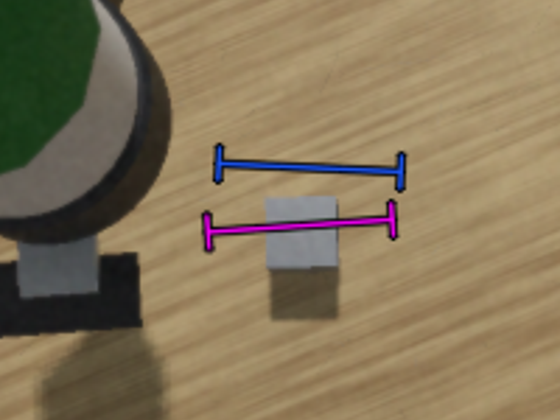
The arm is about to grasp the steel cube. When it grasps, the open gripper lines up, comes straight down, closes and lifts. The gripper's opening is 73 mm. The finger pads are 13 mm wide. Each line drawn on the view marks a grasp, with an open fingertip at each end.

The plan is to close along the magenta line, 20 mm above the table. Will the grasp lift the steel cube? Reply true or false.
true
